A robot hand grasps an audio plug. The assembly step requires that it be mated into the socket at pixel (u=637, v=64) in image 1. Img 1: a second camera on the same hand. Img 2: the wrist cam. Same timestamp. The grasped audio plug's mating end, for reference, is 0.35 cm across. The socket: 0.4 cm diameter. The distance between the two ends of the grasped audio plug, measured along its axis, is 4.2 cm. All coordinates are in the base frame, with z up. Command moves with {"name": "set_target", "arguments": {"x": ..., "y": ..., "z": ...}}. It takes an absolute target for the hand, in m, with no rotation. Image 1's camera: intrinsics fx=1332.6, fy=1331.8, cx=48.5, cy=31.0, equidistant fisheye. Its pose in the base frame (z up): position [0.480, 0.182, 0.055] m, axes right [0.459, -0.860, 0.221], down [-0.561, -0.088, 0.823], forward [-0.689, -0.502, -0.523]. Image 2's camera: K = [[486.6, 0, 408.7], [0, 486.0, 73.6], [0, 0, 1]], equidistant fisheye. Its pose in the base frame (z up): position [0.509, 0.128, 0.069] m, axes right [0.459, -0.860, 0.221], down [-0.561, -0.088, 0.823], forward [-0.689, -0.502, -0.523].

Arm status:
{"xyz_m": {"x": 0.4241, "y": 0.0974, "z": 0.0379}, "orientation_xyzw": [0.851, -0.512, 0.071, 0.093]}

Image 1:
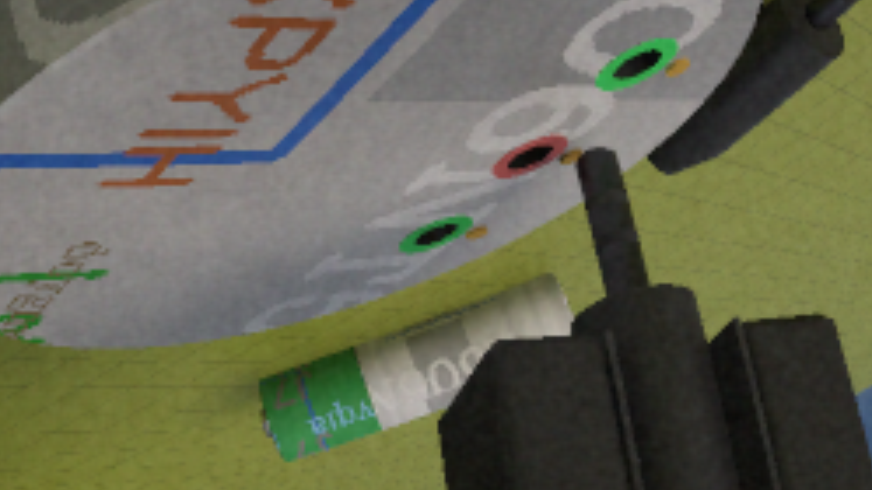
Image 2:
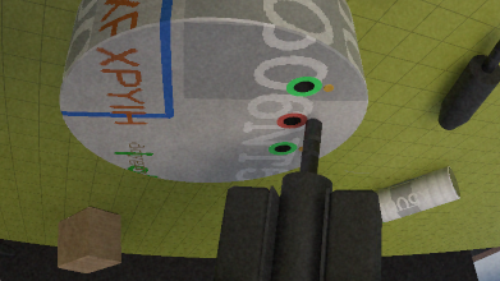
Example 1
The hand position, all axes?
{"x": 0.4241, "y": 0.0974, "z": 0.0379}
